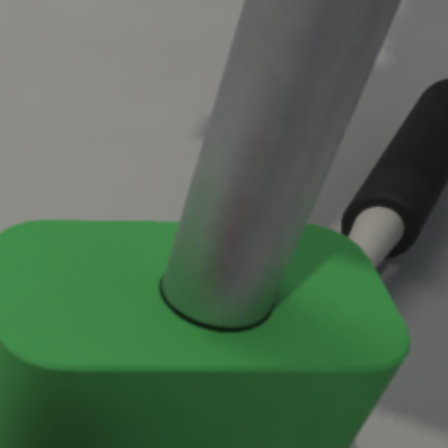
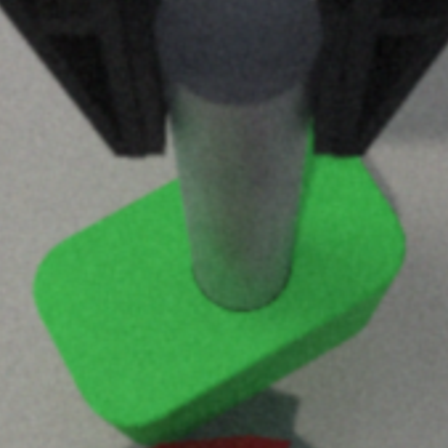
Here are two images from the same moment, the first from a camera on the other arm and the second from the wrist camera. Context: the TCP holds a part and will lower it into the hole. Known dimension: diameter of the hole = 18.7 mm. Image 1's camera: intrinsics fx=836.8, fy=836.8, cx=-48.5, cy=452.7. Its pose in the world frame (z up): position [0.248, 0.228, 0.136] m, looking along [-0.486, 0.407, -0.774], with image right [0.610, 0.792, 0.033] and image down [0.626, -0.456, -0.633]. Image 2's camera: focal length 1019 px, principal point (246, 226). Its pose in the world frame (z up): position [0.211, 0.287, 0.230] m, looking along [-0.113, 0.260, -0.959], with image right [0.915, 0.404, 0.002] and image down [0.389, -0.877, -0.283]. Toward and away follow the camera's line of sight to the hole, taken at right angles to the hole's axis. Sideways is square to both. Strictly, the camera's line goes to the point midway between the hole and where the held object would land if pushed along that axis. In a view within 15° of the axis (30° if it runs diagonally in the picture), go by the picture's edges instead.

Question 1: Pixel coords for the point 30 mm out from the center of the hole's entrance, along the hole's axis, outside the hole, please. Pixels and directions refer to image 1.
(276, 123)
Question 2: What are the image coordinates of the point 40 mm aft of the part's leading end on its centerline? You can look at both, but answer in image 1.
(306, 40)
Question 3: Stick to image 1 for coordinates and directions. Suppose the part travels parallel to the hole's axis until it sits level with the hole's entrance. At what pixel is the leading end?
(215, 294)
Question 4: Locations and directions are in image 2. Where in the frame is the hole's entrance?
(242, 262)
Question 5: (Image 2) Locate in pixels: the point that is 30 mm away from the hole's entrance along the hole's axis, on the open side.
(241, 214)
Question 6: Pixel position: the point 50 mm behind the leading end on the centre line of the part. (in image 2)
(240, 155)
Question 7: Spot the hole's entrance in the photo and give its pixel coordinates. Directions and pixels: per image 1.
(216, 294)
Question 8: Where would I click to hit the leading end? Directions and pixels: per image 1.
(216, 291)
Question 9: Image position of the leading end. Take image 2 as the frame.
(241, 262)
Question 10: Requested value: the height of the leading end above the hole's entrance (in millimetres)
0.6 mm
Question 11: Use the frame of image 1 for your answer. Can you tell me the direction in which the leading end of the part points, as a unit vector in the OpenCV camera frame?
[-0.05, 0.66, 0.75]
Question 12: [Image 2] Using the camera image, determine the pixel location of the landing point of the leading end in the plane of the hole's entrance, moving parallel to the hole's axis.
(241, 263)
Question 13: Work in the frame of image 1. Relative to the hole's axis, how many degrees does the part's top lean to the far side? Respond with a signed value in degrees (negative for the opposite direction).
3
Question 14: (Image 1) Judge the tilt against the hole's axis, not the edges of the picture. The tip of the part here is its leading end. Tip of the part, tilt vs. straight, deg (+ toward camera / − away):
3°
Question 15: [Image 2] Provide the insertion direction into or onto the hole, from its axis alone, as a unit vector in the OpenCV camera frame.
[0.00, 0.28, 0.96]
